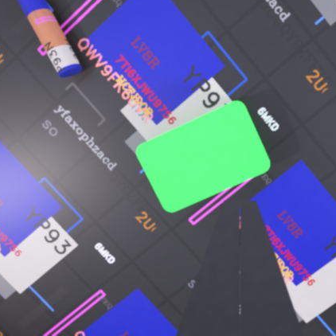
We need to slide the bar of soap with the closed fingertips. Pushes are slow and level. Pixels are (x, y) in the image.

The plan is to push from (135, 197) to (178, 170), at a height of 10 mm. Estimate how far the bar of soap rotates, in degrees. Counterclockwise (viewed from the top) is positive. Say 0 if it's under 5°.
0
